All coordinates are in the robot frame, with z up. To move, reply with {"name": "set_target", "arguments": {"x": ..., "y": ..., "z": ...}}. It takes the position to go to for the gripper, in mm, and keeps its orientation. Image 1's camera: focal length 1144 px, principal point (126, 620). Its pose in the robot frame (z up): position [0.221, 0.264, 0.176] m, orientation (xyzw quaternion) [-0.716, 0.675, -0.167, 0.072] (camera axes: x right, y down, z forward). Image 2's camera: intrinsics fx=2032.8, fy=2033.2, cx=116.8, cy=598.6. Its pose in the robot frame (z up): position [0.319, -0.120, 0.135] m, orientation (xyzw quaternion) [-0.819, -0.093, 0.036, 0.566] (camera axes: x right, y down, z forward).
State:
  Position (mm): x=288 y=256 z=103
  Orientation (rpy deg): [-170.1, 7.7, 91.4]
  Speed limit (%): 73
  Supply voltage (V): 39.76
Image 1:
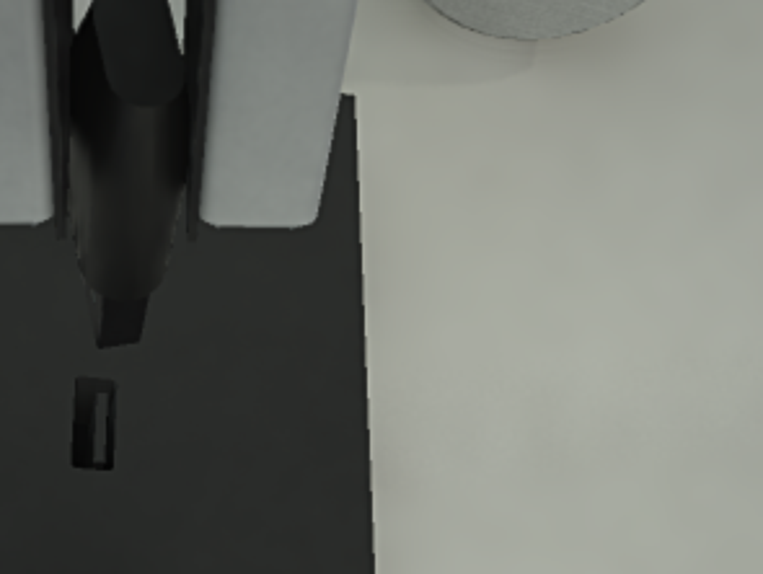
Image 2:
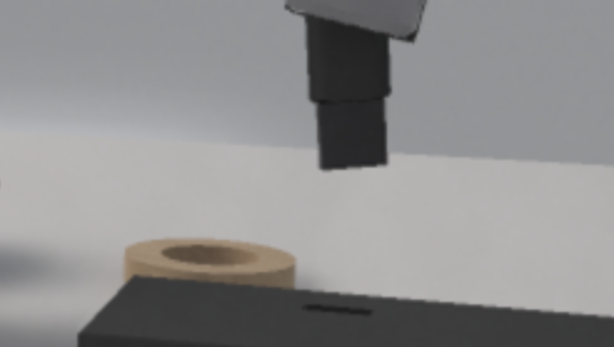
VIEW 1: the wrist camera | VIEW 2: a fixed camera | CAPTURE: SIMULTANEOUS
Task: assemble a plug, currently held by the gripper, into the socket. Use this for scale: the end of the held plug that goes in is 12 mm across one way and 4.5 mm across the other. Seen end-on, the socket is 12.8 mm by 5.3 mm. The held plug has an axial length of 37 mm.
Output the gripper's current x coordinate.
288 mm

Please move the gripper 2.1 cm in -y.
{"name": "set_target", "arguments": {"x": 288, "y": 235, "z": 103}}
